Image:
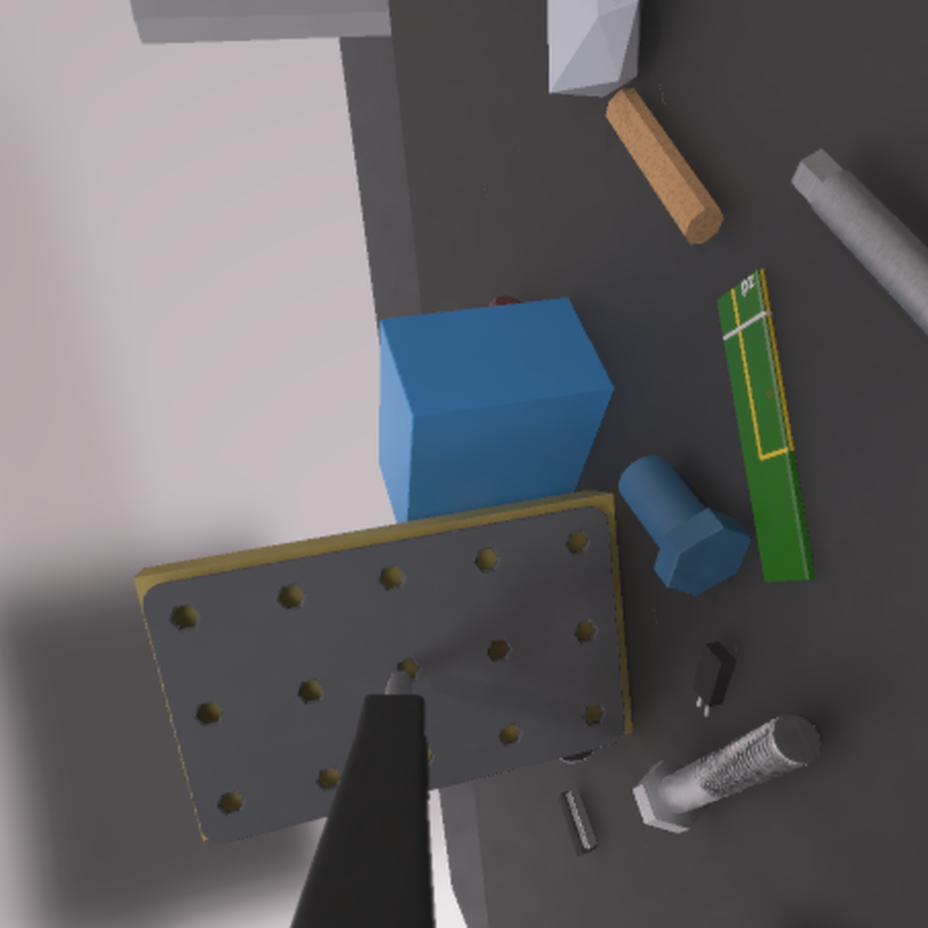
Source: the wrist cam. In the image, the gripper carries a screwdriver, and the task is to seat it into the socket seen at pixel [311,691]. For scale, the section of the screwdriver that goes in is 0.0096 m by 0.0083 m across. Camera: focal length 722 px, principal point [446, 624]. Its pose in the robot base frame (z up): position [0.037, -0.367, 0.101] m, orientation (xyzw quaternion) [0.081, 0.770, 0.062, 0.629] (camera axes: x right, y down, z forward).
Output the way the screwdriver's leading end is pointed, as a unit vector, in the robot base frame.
[0.97, -0.13, -0.19]
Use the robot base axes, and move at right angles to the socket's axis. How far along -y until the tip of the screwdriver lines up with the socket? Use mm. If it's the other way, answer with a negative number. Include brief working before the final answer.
Move right ≈ -34.8 mm, along [-0.05, -0.18, -0.98]
Move to the far side ≈ -4.9 mm, along [0.27, 0.94, -0.19]
y: -34.8 × -0.18 + -4.9 × 0.94 = 1.7 mm
=> -1.7
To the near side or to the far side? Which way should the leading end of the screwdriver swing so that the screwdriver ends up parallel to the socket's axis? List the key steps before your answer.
Leading end at [400, 680]
20 mm back along its center line: [398, 690]
If it were straight, that would be at [410, 696]
The difference has a component of 9.0 px to the near side
At about 2.5 px/mm, that's 9.0 / 2.5 = 3.6 mm
Its rear end leans asin(3.6 / 20) = 10° that way, so its leading end points to the far side
=> Near side
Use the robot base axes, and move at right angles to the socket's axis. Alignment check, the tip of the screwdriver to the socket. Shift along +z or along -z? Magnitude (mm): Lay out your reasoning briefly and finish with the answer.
Move right ≈ -34.8 mm, along [-0.05, -0.18, -0.98]
Move to the far side ≈ -4.9 mm, along [0.27, 0.94, -0.19]
z: -34.8 × -0.98 + -4.9 × -0.19 = 35.0 mm
=> +z, 35.0 mm
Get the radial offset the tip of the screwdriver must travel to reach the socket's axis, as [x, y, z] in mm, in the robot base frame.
[0.5, 1.6, 35.1]
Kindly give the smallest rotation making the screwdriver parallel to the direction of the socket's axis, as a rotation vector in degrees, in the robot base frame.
[-3, -10, -9]
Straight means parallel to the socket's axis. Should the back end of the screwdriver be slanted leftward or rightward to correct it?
It should be slanted rightward.
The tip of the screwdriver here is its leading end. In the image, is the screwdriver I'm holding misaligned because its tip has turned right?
Yes
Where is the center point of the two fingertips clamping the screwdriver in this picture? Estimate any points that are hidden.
[394, 776]
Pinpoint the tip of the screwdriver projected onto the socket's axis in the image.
[314, 703]
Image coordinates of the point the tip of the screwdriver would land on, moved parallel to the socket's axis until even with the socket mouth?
[393, 669]
